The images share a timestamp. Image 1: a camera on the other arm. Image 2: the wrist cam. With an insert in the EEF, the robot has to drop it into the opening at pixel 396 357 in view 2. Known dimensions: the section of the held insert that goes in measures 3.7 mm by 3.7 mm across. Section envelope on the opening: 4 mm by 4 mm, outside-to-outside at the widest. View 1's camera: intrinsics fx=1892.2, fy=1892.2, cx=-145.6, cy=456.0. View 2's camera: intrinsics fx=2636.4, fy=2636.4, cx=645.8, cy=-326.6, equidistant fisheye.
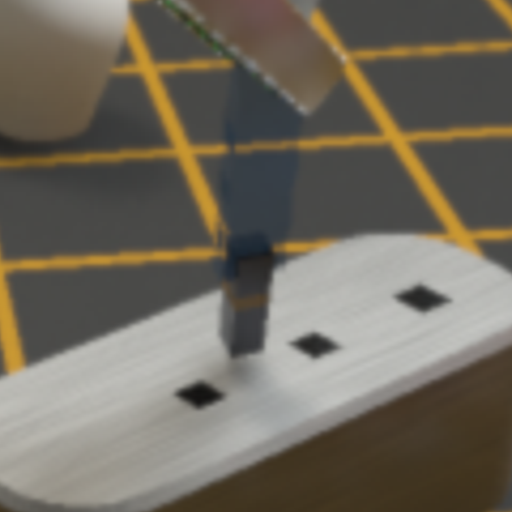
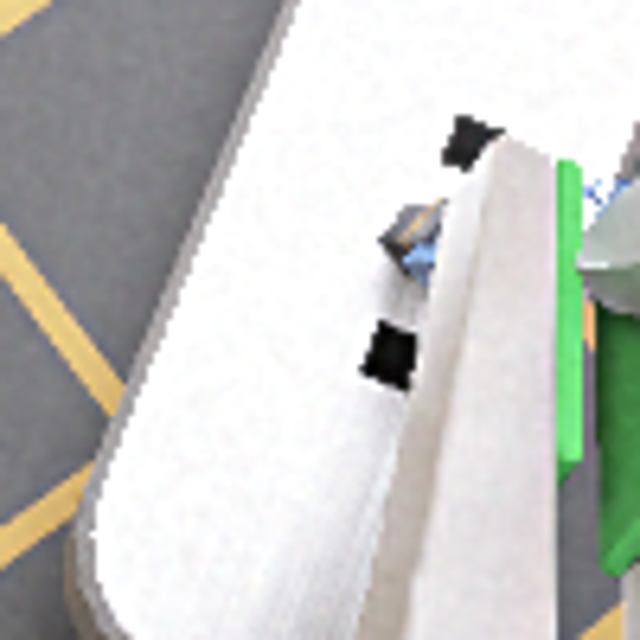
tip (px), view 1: (240, 344)
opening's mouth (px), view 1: (200, 394)
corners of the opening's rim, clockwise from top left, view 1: (172, 393), (201, 380), (227, 396), (198, 409)
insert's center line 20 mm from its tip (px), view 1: (255, 195)
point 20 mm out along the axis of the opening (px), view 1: (211, 220)
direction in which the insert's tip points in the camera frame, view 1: [0.08, 0.68, 0.73]
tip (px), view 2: (408, 239)
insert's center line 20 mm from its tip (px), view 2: (496, 238)
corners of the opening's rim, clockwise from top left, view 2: (379, 320), (432, 342), (413, 394), (359, 373)
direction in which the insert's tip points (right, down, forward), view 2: [-0.35, 0.21, 0.91]
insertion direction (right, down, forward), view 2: [-0.25, 0.41, 0.88]
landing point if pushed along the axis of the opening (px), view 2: (403, 246)
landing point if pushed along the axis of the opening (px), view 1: (239, 362)

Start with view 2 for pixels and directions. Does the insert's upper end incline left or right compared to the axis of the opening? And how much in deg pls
right, 6.6°

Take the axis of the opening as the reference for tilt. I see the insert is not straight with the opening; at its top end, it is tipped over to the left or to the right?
It is tipped to the right.

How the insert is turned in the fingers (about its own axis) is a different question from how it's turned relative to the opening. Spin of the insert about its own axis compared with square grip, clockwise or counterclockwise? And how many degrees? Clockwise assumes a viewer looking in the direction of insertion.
Unclear from this view: probably between 26.0° clockwise and 2.0° counterclockwise. I'd look again from closer, or from another side.

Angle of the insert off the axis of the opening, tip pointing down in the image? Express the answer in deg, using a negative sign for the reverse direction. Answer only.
-11.2

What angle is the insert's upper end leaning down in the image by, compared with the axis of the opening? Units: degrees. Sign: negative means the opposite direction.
11.2

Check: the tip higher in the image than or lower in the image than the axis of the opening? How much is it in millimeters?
higher, 8 mm

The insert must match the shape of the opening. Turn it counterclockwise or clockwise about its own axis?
counterclockwise
